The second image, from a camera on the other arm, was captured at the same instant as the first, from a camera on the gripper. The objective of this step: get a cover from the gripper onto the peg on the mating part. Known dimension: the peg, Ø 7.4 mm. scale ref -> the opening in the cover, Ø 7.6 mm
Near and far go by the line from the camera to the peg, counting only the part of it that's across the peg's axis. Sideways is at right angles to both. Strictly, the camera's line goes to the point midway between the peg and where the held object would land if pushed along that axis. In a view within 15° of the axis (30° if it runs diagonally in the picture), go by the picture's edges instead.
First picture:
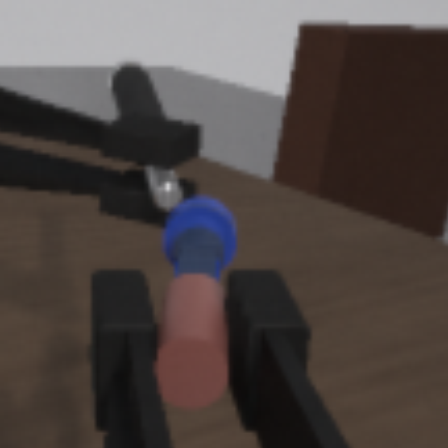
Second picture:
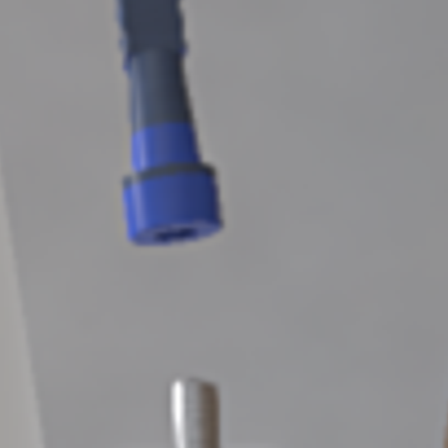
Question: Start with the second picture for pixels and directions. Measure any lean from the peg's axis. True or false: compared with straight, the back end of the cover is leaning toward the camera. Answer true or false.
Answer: true
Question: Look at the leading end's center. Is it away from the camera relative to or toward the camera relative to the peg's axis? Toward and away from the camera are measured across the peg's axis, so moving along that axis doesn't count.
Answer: away
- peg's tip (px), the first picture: [168, 198]
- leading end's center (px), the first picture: [200, 230]
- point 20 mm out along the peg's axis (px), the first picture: [177, 226]
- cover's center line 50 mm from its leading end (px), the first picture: [195, 300]
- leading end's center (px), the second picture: [175, 234]
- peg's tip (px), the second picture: [194, 382]
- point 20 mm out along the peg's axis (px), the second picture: [190, 263]
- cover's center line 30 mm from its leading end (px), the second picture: [155, 61]
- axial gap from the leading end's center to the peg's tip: 26.9 mm
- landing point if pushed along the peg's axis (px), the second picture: [180, 389]
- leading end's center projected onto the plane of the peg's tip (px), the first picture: [185, 192]
